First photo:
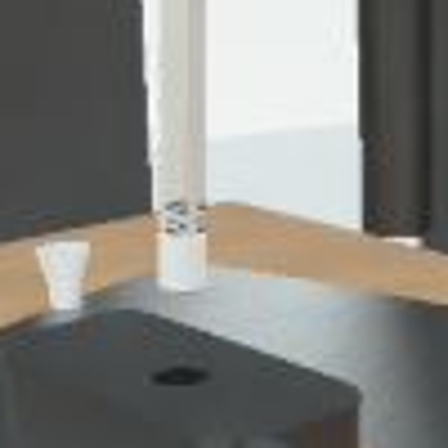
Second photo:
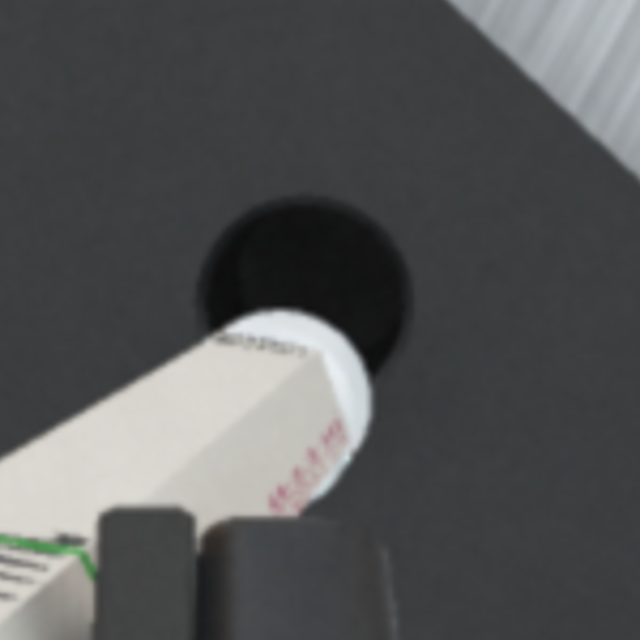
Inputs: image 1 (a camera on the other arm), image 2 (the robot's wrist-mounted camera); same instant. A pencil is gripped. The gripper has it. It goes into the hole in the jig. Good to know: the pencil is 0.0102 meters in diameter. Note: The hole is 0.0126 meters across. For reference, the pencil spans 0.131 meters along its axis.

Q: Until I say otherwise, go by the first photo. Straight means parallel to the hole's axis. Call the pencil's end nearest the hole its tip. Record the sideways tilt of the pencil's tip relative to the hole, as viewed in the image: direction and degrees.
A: Left, 3°
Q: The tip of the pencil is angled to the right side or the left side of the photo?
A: It is angled to the left side.
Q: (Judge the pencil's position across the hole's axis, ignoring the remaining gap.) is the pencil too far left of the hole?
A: no
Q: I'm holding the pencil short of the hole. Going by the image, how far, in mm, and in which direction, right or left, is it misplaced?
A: 1.3 mm, right
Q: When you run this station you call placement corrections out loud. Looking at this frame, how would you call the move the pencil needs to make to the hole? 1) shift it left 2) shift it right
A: 1
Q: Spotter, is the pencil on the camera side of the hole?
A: No
